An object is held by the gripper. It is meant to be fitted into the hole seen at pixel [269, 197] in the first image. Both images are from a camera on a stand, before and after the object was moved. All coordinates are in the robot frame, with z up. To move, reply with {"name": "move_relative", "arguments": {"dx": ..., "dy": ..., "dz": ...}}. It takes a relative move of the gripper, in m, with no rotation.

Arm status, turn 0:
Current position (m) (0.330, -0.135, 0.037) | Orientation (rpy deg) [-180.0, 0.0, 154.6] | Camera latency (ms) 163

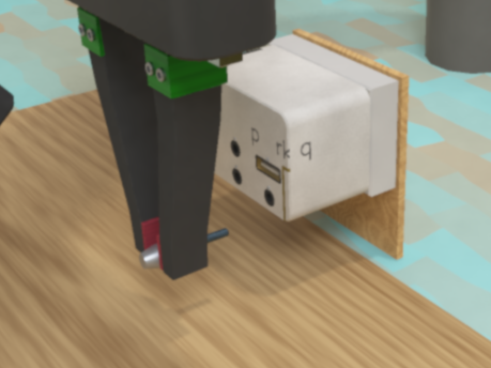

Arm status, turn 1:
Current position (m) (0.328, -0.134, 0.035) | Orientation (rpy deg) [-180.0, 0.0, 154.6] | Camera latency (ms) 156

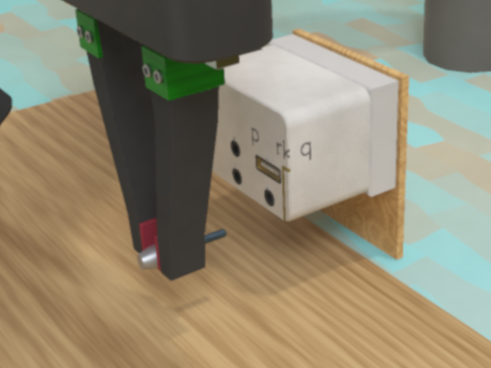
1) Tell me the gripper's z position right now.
0.035
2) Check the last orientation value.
[-180.0, 0.0, 154.6]
